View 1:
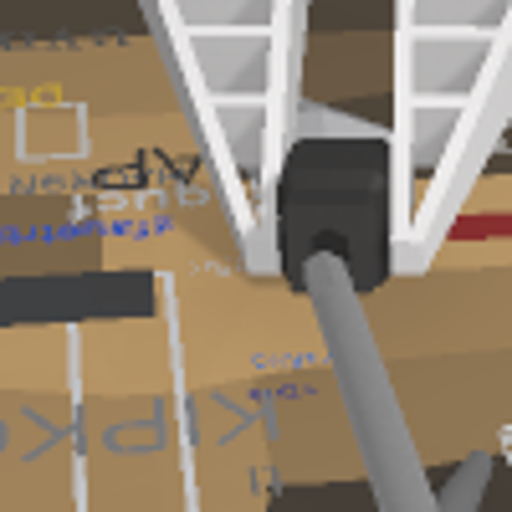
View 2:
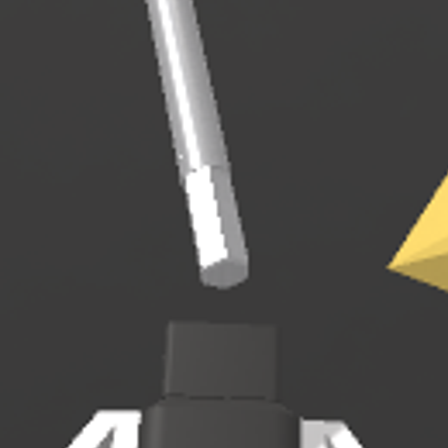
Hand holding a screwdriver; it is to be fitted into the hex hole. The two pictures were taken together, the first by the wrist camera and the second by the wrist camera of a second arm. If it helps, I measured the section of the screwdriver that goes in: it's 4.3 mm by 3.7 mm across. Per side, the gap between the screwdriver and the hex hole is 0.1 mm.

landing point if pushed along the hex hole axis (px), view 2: [223, 354]
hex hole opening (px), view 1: [329, 249]
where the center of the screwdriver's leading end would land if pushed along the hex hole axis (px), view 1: [329, 249]
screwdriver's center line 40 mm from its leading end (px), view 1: [384, 441]
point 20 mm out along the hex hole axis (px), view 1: [313, 309]
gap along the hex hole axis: 7.4 mm
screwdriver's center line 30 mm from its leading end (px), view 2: [174, 25]
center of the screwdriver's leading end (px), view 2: [226, 274]
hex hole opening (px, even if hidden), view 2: [222, 355]

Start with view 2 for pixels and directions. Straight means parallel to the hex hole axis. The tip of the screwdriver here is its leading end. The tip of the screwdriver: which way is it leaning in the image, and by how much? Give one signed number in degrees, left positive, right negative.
-11°
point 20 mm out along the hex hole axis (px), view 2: [230, 152]

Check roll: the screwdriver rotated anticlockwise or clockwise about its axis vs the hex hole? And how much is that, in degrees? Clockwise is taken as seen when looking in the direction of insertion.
Hard to tell from this view: somewhere between 5 deg clockwise and 24 deg anticlockwise. I'd look again from closer, or from another side.

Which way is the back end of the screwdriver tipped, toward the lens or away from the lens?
Away from the lens
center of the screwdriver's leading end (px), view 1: [323, 270]
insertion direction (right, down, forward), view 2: [-0.05, 0.79, -0.61]

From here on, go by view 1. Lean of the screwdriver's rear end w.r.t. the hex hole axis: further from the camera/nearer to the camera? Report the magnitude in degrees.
further, 1 deg
